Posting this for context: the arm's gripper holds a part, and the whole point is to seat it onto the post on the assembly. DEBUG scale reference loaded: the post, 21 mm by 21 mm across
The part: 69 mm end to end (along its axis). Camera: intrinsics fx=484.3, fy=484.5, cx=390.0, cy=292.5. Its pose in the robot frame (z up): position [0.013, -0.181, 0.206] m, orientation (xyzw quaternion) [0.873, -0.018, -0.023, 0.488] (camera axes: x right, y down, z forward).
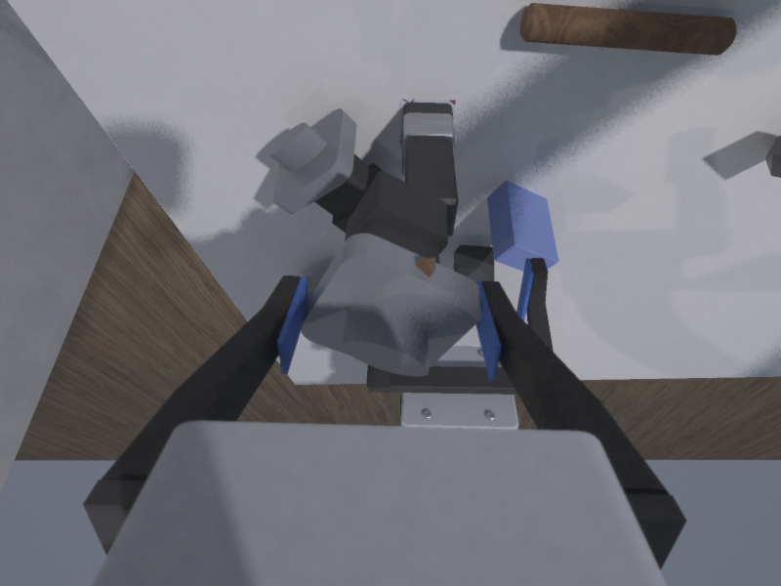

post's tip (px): (430,220)
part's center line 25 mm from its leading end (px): (393,257)
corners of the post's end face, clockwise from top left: (410,203), (454,204), (449,236), (408,235)
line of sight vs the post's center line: 42°
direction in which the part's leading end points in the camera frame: [0.05, -0.72, 0.69]
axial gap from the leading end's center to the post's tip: 9 mm
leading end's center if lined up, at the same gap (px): (431,236)
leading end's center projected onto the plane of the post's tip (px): (396,198)
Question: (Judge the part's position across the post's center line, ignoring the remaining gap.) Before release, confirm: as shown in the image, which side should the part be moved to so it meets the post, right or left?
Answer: Right
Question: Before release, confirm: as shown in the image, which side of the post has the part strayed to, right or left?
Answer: Left
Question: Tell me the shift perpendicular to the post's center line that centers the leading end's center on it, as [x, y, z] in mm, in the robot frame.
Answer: [14.0, -12.1, 1.6]
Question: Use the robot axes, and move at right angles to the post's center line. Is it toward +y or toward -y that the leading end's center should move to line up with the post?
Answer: -y
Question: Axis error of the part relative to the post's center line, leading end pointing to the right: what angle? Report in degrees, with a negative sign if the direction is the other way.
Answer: +1
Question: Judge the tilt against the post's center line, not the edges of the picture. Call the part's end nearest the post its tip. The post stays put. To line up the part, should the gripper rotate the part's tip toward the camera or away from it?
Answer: Rotate the tip 4° toward the camera.
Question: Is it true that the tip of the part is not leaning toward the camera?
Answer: Yes
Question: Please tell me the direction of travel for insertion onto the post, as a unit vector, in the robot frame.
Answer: [-0.01, -0.14, -0.99]
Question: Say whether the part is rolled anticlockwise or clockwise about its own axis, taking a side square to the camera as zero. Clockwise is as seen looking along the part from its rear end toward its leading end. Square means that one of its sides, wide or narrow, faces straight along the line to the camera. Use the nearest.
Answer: clockwise
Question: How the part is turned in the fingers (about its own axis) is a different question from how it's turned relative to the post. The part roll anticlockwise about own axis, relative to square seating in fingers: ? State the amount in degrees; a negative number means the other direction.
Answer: -28
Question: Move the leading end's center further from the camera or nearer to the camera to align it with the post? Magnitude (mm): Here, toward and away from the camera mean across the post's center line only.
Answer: 12 mm further
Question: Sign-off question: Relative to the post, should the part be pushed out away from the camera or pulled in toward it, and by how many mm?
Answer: Out away from the camera, 12 mm
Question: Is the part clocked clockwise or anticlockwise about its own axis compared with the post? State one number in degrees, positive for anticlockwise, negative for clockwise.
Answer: -27
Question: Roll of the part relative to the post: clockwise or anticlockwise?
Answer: clockwise
